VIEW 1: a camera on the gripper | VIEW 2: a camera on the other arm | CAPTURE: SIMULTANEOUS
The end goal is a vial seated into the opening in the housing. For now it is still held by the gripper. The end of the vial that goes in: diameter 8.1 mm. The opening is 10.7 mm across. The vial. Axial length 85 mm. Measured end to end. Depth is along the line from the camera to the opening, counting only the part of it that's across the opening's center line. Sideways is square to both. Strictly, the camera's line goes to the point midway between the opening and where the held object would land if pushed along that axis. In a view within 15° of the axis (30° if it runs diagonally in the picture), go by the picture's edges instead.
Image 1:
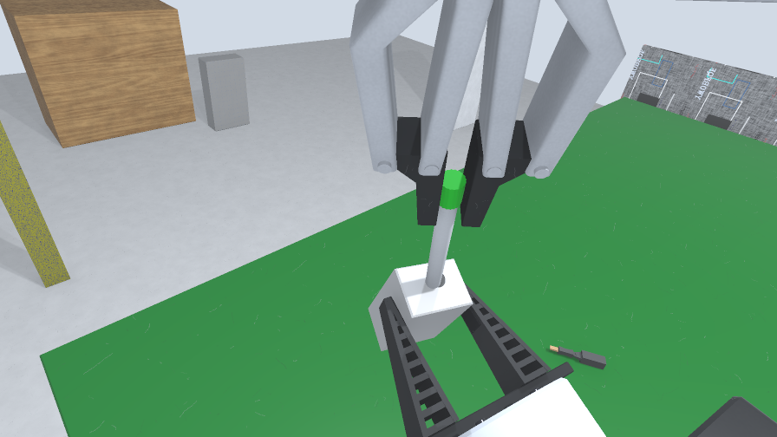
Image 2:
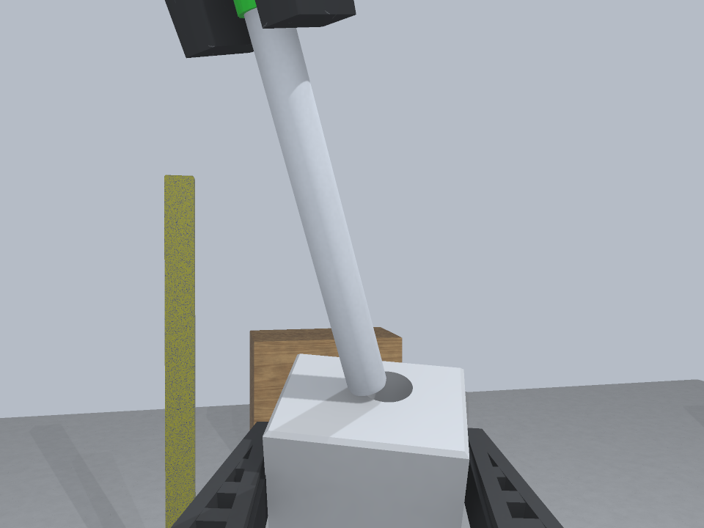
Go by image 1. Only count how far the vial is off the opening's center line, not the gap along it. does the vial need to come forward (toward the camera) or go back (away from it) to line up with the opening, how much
back, 4.4 mm

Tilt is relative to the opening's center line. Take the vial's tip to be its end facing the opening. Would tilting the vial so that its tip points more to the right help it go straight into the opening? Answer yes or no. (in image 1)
no

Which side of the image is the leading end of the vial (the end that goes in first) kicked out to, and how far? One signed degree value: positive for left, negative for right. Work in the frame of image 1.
-13°
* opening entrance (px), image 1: (436, 278)
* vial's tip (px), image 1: (432, 282)
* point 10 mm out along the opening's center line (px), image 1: (443, 270)
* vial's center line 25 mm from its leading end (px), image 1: (437, 259)
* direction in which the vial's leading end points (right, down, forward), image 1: [-0.01, 0.58, 0.81]
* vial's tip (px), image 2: (368, 386)
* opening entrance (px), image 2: (387, 386)
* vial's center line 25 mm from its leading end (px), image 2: (337, 272)
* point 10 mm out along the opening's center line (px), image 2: (388, 344)
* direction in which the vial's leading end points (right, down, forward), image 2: [0.24, 0.93, 0.26]
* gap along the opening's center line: 1.2 mm
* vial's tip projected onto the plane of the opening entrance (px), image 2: (367, 391)
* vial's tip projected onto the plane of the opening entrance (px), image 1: (431, 283)

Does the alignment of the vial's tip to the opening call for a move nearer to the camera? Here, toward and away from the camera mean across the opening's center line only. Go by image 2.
no
